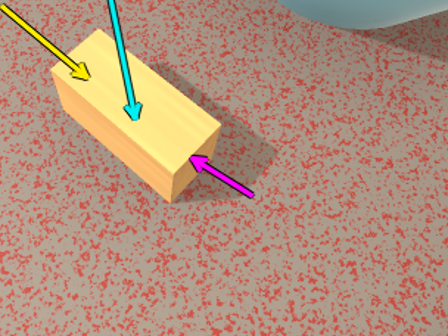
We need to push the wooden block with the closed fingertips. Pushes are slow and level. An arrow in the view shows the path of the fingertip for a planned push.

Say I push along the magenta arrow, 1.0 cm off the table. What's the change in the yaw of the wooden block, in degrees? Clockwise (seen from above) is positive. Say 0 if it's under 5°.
0
